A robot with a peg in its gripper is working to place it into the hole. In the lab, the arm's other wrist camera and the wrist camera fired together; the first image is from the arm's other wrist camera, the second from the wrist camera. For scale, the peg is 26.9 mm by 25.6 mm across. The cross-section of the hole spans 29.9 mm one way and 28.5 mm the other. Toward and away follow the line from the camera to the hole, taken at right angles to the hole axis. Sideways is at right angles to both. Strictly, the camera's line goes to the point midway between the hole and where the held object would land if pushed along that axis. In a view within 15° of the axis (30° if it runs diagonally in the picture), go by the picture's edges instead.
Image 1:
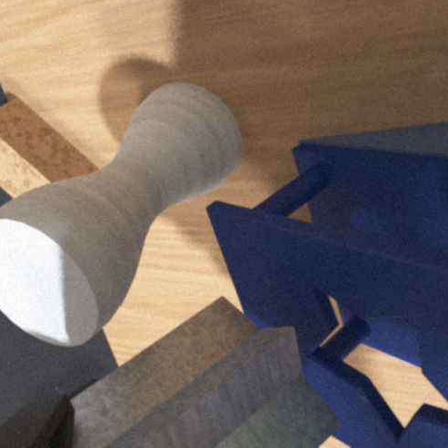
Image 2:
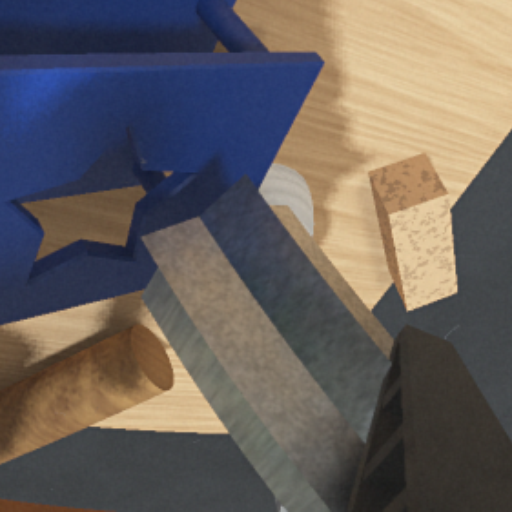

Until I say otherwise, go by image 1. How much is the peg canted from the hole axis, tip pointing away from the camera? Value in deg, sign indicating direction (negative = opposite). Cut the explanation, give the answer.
3
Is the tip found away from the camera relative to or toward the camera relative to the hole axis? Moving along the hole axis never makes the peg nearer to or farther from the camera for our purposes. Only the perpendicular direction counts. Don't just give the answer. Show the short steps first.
Image 1: tip at (272, 367), hole at (374, 366)
Image 2: tip at (209, 239), hole at (101, 213)
Let g be the gap along the axis, d the offset away from image 1's camera, and s the offset downward in image 1
s ≈ -10.2 mm
In image 1 it looks 11.8 mm out along the axis: 0.86 g + 0.51 d + 0.03 s = 11.8
In image 2 it looks 11.6 mm across the axis (right is positive): 0.97 d - 0.24 s = 11.6
Solving: g = 8.5 mm, d = 9.4 mm
Final answer: away
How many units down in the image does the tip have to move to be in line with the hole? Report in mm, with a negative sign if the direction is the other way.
10.2
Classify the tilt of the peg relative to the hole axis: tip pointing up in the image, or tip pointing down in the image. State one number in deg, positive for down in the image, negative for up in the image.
2
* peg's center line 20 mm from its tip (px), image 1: (178, 443)
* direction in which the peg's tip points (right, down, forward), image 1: [0.77, -0.42, 0.48]
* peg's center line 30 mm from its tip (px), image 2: (331, 407)
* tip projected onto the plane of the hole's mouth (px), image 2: (180, 198)
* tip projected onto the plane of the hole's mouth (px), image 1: (306, 337)
